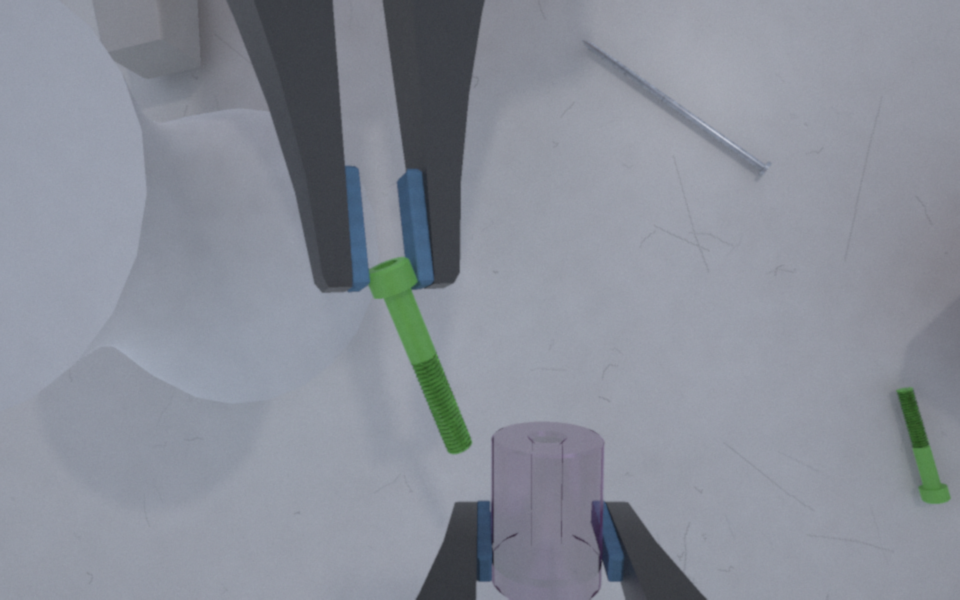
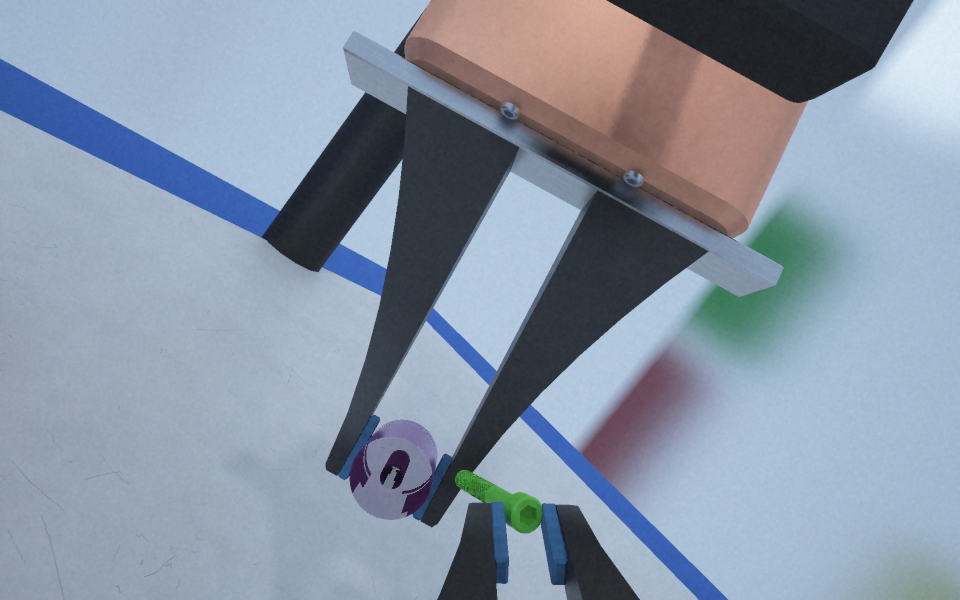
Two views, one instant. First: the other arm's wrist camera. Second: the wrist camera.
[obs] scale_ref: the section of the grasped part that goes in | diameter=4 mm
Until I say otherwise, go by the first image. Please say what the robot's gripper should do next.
Swing the grasped part's rear end 19 degrees right and 13 degrees farther from the camera, pivoting on its leading end. Move the grasped part 1.30 cm right and 0.79 cm farther from the camera. Then slide it straight in.
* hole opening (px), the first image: (547, 436)
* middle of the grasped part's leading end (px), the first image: (460, 446)
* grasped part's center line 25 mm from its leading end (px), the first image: (395, 289)
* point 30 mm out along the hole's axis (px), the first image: (549, 242)
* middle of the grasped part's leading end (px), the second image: (463, 479)
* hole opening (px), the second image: (390, 478)
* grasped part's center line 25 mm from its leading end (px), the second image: (518, 510)
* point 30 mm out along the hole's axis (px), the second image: (368, 525)
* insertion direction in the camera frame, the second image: [-0.02, 0.02, 1.00]
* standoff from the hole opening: 0.09 cm
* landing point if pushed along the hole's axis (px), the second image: (463, 478)
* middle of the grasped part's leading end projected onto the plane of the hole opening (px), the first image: (460, 452)

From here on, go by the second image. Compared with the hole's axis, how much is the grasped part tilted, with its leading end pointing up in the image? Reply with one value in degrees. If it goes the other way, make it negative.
-1

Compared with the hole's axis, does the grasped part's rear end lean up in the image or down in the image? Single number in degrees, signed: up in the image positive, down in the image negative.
1

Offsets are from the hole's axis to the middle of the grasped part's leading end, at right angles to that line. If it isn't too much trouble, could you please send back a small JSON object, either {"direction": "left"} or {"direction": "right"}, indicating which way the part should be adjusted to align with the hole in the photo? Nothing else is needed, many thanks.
{"direction": "left"}

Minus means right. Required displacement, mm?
15.2 mm
